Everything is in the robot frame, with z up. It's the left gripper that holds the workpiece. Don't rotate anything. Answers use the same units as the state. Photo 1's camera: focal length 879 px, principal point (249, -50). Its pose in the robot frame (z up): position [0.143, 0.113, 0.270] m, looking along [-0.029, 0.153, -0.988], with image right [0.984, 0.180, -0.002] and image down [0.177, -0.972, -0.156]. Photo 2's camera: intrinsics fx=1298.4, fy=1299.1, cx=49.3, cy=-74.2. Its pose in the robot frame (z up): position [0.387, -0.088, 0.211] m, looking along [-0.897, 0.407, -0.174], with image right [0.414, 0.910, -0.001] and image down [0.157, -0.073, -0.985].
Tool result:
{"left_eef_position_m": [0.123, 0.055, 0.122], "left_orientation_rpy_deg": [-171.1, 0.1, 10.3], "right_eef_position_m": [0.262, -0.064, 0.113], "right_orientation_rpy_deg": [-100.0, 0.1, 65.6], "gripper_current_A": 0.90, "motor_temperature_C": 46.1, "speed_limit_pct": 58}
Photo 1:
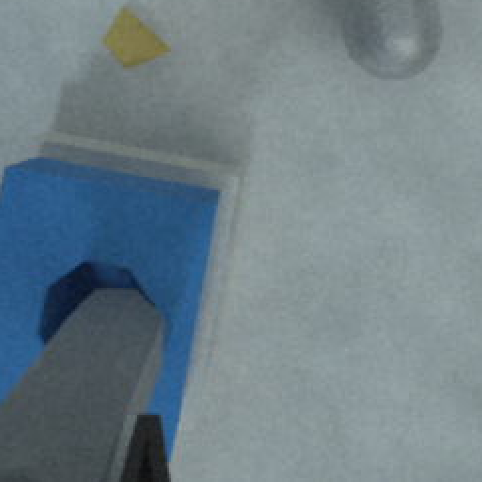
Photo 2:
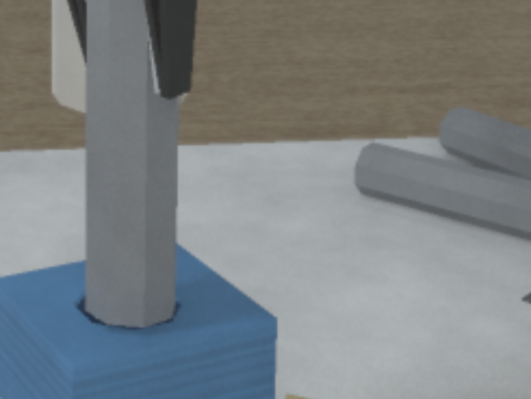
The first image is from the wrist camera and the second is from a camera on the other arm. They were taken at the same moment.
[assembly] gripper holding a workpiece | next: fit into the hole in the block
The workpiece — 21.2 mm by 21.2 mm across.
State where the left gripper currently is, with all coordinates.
[0.123, 0.055, 0.122]

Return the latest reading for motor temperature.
46.1 C

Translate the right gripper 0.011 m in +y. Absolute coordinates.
[0.262, -0.053, 0.113]

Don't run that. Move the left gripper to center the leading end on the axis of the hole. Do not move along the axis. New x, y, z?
[0.118, 0.057, 0.122]
